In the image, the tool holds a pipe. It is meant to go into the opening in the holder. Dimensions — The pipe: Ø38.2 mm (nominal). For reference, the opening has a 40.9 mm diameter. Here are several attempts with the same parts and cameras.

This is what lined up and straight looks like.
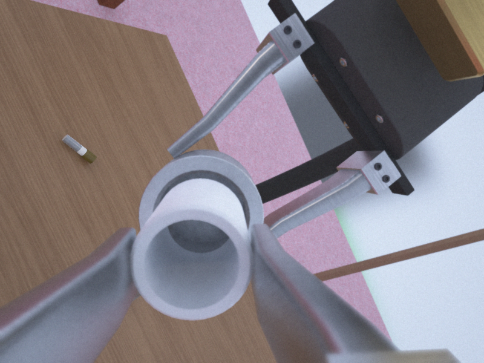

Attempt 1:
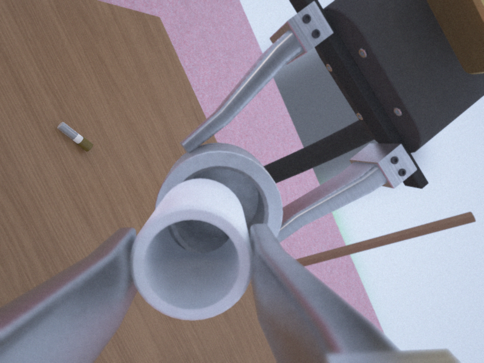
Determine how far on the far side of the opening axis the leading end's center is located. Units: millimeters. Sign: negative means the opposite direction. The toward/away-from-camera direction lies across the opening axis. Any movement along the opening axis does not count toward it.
3
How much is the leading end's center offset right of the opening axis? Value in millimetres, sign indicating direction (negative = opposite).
-8
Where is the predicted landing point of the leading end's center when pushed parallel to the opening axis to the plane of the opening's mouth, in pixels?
(201, 220)
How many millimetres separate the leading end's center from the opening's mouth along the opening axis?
1 mm

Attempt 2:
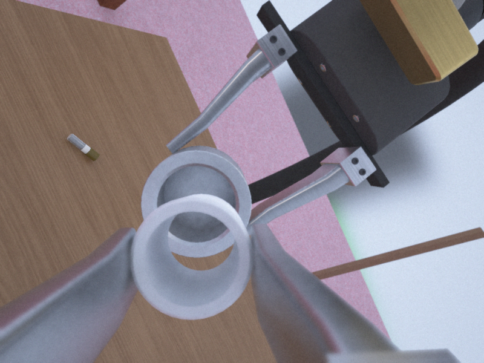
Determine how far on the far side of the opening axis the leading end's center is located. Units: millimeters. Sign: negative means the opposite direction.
6
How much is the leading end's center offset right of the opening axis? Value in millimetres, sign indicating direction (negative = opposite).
6
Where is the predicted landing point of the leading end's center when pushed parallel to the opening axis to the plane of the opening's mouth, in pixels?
(204, 219)
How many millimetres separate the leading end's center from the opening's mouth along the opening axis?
Can't tell exactly when looking along the axis: probably 14 to 34 mm. A side view would settle it.
